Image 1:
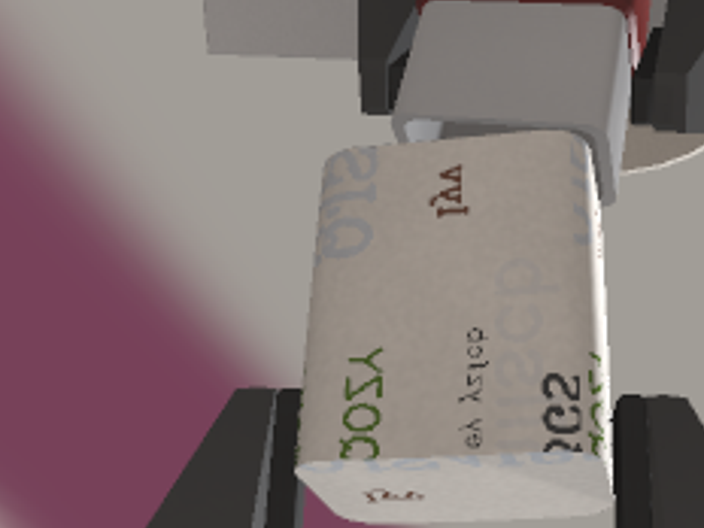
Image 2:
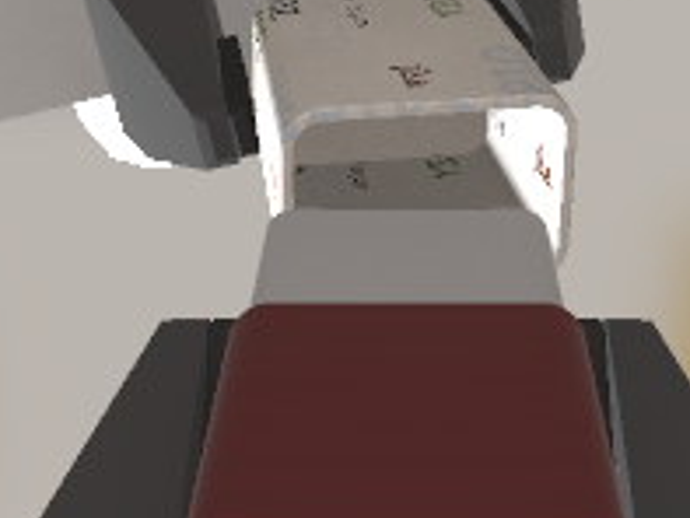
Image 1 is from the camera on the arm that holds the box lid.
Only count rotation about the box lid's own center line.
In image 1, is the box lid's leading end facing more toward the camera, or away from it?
Away
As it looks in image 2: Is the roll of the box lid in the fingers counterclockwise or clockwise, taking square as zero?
Clockwise
